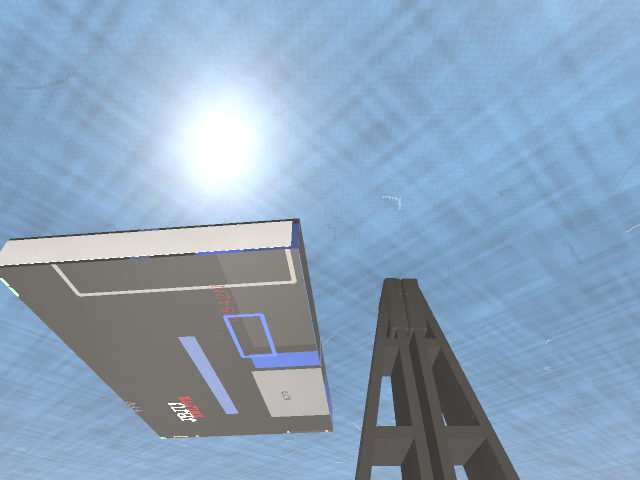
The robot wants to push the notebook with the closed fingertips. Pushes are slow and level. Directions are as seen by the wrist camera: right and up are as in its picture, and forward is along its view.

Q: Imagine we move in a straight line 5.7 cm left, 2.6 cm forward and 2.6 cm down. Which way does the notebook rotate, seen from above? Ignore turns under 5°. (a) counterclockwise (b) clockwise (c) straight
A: c
